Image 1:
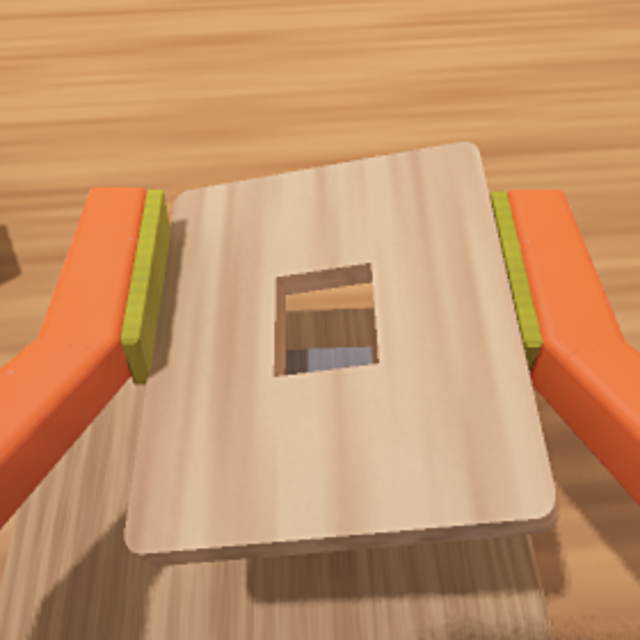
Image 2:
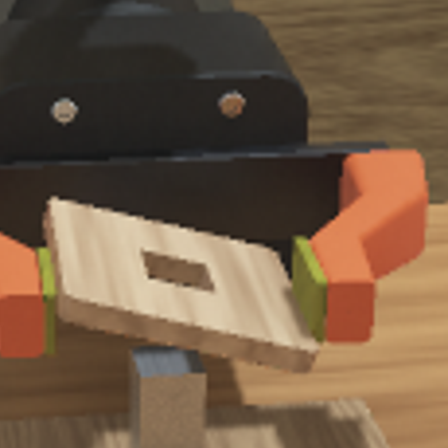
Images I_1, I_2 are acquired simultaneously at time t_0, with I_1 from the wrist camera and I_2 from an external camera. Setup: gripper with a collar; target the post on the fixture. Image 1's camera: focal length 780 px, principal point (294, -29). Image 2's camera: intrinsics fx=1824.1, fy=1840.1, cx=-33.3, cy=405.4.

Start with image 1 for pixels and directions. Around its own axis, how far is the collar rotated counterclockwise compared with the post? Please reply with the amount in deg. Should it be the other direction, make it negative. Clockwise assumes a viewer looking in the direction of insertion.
-2

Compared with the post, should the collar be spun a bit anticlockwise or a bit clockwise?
anticlockwise

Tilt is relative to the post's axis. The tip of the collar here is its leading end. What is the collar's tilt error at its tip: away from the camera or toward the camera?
The tip is off by 2° away from the camera.

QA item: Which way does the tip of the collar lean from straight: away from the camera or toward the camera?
The tip leans 2° away from the camera.

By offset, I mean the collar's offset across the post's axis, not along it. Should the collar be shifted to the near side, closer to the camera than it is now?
Yes

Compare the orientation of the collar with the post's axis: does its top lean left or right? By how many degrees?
left, 16°

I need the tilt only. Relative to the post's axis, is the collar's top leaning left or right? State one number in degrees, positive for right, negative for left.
-16

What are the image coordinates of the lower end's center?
(333, 335)

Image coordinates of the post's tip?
(331, 392)

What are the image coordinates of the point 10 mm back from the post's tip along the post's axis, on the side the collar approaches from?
(333, 357)

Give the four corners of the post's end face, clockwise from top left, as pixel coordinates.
(286, 349), (370, 346), (381, 438), (288, 441)

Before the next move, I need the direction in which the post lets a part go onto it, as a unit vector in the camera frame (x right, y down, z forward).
[0.00, 0.79, 0.61]

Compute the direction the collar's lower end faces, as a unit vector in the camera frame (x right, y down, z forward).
[0.28, 0.75, 0.59]

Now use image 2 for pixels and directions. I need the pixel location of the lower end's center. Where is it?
(170, 294)

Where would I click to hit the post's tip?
(167, 359)

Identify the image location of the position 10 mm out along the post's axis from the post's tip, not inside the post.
(168, 312)

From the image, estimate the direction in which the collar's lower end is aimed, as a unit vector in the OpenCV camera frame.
[-0.24, 0.86, 0.44]

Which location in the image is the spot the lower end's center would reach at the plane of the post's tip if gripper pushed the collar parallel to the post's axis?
(168, 361)

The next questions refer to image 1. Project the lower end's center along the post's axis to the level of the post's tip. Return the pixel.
(331, 386)
